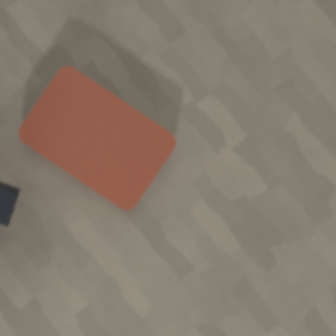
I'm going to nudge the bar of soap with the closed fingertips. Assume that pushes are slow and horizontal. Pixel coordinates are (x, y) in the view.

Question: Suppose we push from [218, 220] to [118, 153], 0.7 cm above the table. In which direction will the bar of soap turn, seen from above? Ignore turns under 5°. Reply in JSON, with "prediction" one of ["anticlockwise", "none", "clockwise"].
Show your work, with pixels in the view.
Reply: In the view, it goes mostly left.
The center of mass is at [97, 138].
The push's line passes through the center of mass.
Pushing left, through the center of mass, slides it with almost no turn.
Answer: {"prediction": "none"}
